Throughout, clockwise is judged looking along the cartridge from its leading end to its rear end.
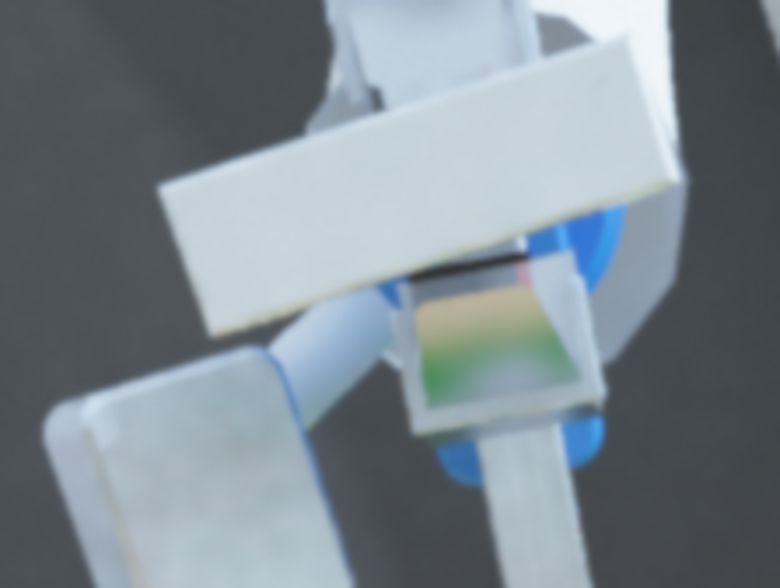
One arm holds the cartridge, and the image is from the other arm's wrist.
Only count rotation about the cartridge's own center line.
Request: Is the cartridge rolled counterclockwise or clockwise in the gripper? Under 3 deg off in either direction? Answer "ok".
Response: counterclockwise

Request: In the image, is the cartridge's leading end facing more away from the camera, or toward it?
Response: toward

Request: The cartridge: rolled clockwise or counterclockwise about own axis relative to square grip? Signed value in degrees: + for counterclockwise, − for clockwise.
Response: 7
